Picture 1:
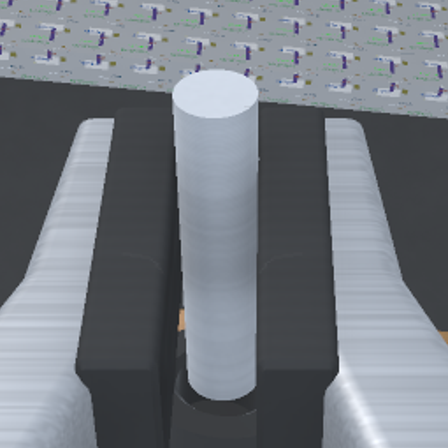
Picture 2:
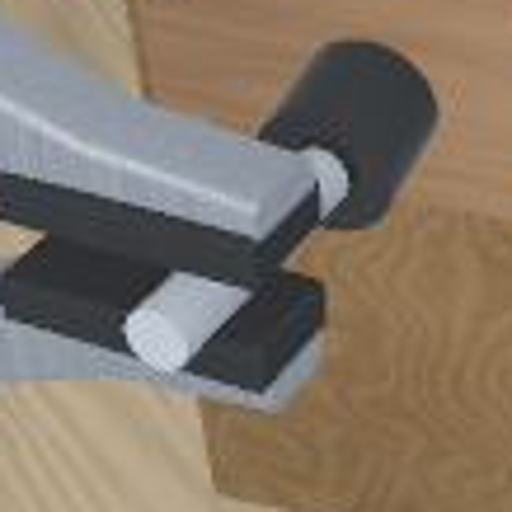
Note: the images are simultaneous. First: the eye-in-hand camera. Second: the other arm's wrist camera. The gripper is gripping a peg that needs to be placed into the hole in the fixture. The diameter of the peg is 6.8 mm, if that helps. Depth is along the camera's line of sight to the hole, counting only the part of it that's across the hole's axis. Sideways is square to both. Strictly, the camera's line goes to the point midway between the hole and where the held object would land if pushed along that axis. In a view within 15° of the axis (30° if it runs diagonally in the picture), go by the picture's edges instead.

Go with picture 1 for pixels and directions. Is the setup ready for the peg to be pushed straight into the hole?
Not yet. Swing the peg's rear end 6° right and 6° to the far side, pivoting on its tip. Then push it straight in.
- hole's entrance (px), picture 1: [223, 378]
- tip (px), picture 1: [223, 373]
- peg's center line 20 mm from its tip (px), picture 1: [218, 209]
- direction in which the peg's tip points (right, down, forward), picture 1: [0.00, 0.79, 0.62]
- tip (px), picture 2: [320, 175]
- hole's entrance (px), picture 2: [323, 172]
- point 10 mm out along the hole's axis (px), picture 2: [285, 230]
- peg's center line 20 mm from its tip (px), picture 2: [222, 274]
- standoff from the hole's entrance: 0.7 mm
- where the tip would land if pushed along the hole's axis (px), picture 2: [322, 172]
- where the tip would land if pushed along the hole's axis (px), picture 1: [223, 378]

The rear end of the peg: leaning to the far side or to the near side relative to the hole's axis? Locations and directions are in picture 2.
near side

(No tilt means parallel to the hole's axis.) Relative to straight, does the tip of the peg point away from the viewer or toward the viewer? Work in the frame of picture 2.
away
